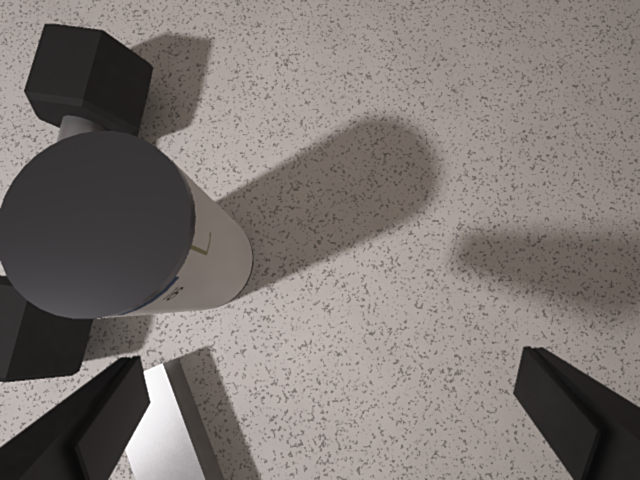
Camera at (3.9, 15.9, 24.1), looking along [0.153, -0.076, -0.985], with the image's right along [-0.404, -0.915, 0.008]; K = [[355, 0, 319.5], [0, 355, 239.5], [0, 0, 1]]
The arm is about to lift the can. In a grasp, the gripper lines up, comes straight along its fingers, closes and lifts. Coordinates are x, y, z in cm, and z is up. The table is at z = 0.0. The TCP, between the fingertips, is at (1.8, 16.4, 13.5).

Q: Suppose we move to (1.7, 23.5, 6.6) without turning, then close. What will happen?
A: The fingers miss it, and close on air.
